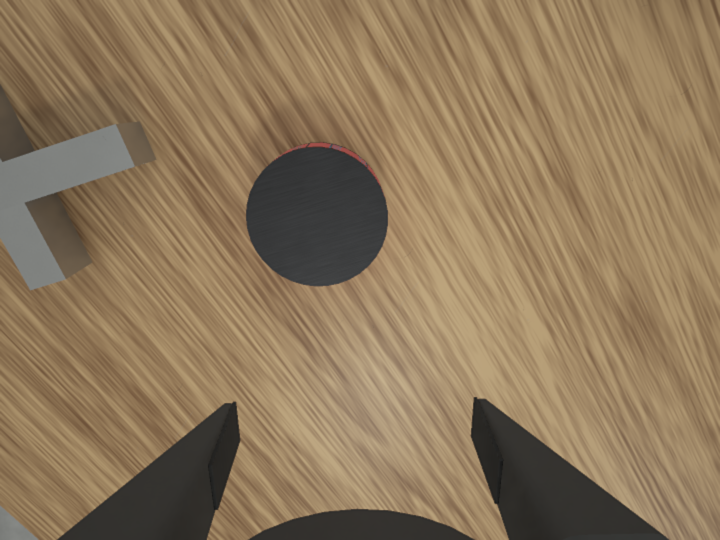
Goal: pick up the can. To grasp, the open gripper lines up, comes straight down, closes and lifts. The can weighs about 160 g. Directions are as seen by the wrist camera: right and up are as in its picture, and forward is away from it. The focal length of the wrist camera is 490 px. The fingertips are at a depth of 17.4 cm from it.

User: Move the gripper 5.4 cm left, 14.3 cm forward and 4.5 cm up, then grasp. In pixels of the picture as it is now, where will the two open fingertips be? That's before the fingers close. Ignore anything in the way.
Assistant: (210, 283) and (338, 281)

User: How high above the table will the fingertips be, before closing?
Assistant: 2.4 cm

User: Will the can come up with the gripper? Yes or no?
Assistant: No

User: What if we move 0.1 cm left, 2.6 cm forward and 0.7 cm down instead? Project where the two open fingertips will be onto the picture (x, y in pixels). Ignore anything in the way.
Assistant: (251, 419) and (455, 415)

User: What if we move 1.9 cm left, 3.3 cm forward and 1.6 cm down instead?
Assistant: (211, 435) and (408, 431)
